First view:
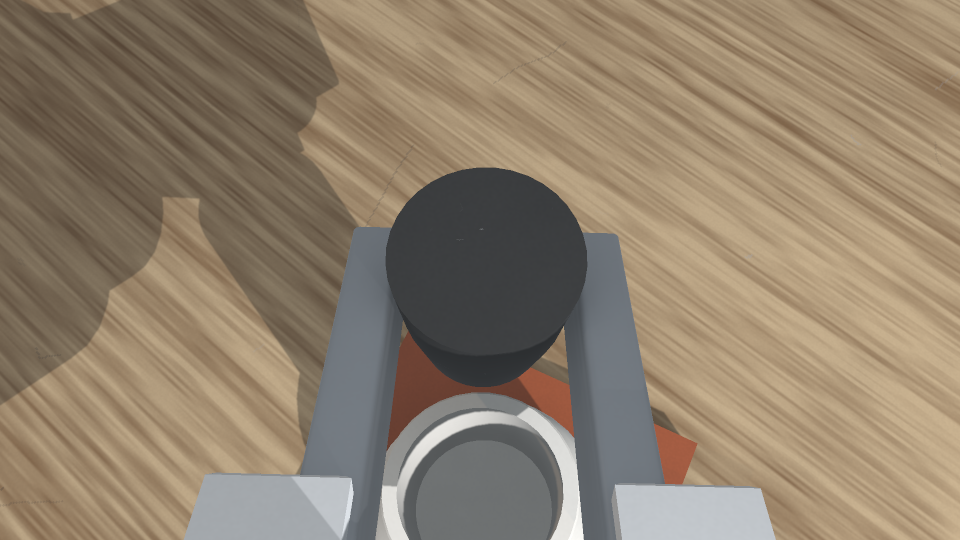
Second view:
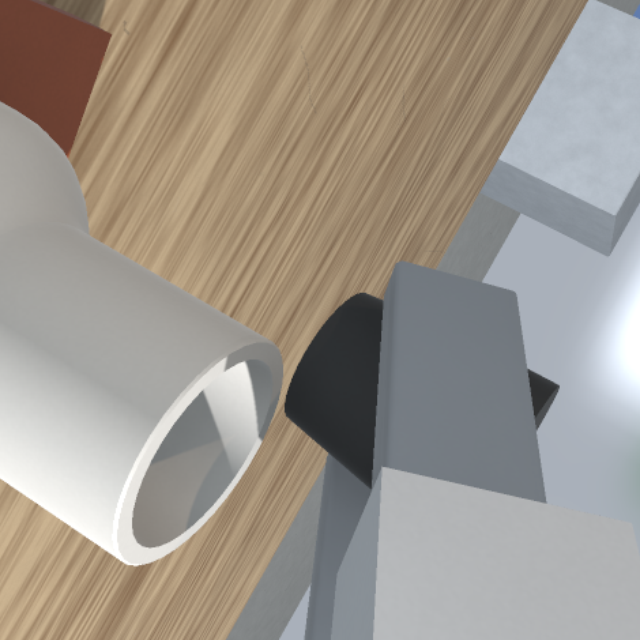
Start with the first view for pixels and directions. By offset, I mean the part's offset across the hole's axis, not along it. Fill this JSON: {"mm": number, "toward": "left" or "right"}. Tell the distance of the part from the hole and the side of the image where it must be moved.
{"mm": 0.7, "toward": "left"}

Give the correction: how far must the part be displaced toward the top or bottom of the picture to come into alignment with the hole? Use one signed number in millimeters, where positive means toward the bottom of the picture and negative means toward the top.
+33.7 mm

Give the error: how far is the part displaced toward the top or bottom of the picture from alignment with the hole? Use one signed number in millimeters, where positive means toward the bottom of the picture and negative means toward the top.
-33.7 mm

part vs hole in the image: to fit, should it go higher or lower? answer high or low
low

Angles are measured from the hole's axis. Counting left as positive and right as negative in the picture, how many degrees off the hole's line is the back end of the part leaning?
-2.1°

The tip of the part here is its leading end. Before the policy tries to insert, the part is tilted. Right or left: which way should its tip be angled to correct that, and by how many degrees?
Right, 2.1 degrees

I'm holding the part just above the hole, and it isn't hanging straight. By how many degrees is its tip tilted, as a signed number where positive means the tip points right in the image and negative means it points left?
-2.1°
